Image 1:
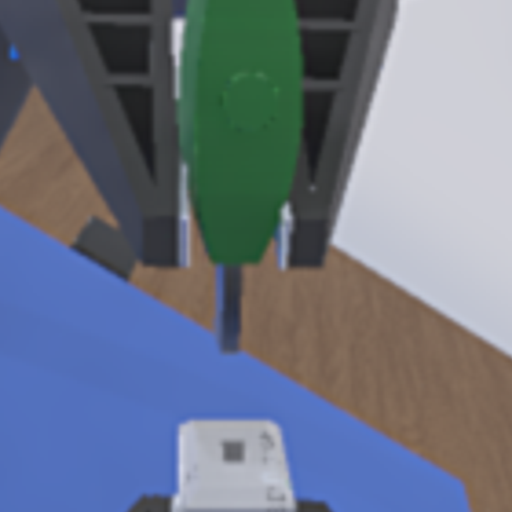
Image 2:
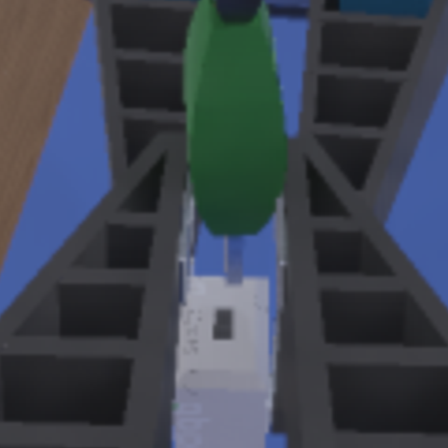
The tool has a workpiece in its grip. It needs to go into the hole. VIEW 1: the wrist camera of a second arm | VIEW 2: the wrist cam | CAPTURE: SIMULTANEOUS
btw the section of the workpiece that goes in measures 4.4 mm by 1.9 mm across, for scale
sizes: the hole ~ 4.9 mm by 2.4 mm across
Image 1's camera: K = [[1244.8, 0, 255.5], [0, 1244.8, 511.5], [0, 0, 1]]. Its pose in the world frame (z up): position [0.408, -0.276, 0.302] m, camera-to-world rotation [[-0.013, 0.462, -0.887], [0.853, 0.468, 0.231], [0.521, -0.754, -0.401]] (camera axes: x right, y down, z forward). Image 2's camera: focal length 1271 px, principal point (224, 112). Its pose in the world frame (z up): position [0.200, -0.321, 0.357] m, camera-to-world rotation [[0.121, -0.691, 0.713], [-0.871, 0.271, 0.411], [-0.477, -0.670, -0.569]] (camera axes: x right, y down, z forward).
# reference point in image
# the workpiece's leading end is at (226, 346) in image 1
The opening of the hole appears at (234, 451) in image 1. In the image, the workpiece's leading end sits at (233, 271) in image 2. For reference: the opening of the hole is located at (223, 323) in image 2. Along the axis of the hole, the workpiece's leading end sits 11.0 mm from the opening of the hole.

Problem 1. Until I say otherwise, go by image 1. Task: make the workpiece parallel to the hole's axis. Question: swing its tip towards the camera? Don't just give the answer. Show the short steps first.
Tip at (226, 346)
30 mm back along its center line: (240, 27)
If it were straight, that would be at (236, 30)
The difference has a component of 3.0 px away from the camera
At about 2.22 px/mm, that's 3.0 / 2.22 = 1.4 mm
Its tail end leans asin(1.4 / 30) = 3° that way, so its tip points towards the camera
Final answer: no

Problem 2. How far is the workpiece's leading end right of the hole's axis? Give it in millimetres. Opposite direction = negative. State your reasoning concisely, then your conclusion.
Tip at (226, 346), hole at (234, 451)
Gap along the axis ≈ 11.0 mm
Pushed straight in, it lands at (223, 443)
Its miss has a component of 11.1 px left
Scale that way ≈ 9.61 px/mm
Offset = 11.1 / 9.61 = 1.2 mm
Final answer: -1.2

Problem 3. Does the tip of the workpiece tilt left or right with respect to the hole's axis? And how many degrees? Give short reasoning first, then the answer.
Tip at (226, 346)
30 mm back along its center line: (240, 27)
If it were straight, that would be at (236, 30)
The difference has a component of 3.0 px right
At about 11.39 px/mm, that's 3.0 / 11.39 = 0.3 mm
Its tail end leans asin(0.3 / 30) = 1° that way, so its tip points left
Final answer: left, 1°

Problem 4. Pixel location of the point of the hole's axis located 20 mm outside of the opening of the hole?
(241, 267)

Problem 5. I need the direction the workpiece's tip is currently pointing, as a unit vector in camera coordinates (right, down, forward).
[-0.05, 0.87, 0.48]

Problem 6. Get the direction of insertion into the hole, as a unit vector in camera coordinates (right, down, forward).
[-0.04, 0.85, 0.52]

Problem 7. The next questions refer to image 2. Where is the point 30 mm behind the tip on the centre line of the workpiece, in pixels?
(234, 69)

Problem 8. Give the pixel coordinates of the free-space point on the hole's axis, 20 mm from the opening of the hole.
(225, 202)

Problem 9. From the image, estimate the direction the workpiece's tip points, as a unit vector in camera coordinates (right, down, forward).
[0.00, 0.74, 0.68]

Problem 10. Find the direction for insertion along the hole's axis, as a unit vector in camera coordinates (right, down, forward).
[-0.01, 0.77, 0.64]

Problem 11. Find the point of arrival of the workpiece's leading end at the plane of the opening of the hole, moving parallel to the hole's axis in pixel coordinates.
(231, 335)
